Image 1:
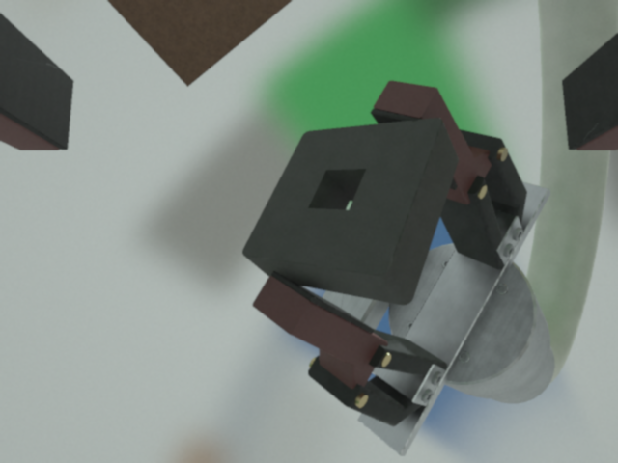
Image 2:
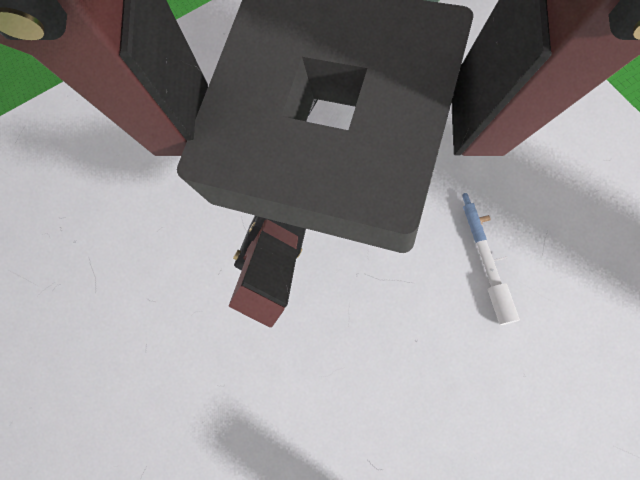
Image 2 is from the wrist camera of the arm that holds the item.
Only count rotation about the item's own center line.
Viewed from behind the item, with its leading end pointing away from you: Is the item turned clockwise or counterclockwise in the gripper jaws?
clockwise

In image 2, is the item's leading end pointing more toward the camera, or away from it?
away

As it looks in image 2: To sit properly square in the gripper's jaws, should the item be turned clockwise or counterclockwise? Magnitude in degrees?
counterclockwise, 17°

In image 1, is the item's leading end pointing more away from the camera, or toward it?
toward

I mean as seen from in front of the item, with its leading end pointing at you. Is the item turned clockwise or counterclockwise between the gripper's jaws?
counterclockwise
